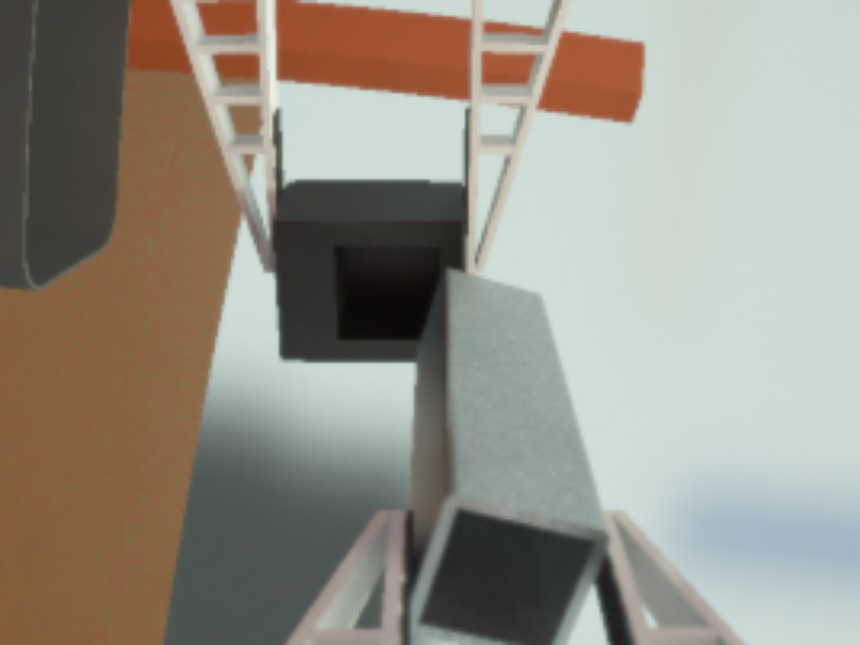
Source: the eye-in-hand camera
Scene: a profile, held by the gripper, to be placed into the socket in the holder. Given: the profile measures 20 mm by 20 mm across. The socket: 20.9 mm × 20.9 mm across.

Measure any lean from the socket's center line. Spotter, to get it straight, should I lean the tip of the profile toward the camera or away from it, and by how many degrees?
Toward the camera, 6°
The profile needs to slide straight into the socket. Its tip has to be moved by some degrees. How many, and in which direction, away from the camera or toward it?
6 degrees, toward the camera.
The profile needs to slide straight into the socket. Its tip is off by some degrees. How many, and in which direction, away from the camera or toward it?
6 degrees, away from the camera.
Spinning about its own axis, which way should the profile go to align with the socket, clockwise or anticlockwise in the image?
It should go anticlockwise.
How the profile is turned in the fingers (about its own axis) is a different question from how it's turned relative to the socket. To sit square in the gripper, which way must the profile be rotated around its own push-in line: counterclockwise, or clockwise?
It must be rotated counterclockwise, by 16 degrees.
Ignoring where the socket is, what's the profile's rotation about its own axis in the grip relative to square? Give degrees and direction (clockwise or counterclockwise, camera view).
16° clockwise
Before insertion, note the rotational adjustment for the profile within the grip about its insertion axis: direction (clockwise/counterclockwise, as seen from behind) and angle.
Counterclockwise, 16°
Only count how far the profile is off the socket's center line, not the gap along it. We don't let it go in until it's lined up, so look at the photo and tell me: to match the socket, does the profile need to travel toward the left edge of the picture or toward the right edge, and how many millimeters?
Toward the left edge, 18.0 mm
